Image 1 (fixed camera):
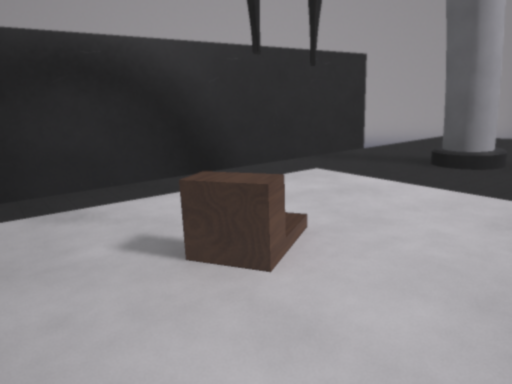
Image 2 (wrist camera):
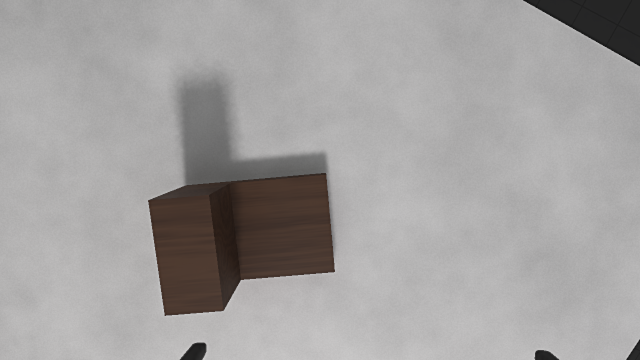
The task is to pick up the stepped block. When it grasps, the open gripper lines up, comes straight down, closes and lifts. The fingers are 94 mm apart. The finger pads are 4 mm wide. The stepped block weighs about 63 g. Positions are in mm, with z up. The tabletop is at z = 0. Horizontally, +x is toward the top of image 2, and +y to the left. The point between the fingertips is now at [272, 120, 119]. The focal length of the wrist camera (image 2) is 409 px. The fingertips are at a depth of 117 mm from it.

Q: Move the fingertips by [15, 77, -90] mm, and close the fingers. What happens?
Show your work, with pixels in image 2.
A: Open fingertips: [106, 224] and [291, 228]
Their height above the table: 29 mm
Way in: clear.
The fingers overlap it by 21 mm from their tips.
Width at the pads: 27 mm
Once gripped, the pads press on it about 5° from head-on.
Weight: about 63 g
Center of mass: [226, 237], 15 mm horizontally from the middle of where it's gripped
The pads can hold that.
Answer: It's held firmly, and lifts cleanly.
